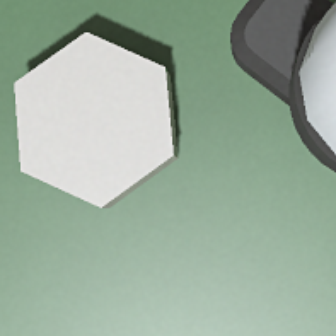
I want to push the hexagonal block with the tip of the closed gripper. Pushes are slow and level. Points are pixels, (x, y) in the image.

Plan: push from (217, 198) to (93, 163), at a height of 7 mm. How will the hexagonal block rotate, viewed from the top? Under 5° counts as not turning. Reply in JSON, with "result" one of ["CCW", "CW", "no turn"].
{"result": "CW"}
